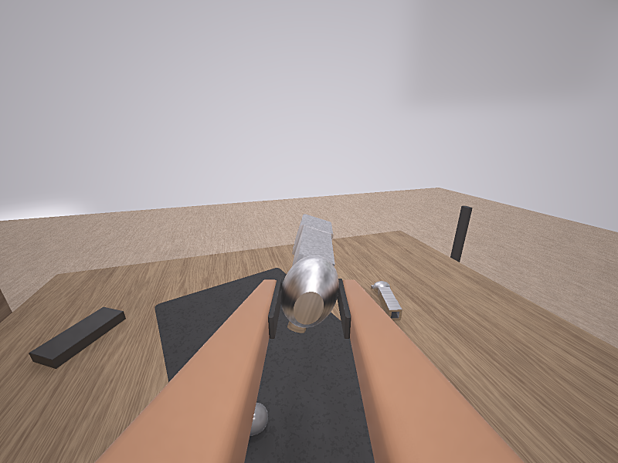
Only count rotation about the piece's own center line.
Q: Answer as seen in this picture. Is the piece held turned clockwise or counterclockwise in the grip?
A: Clockwise
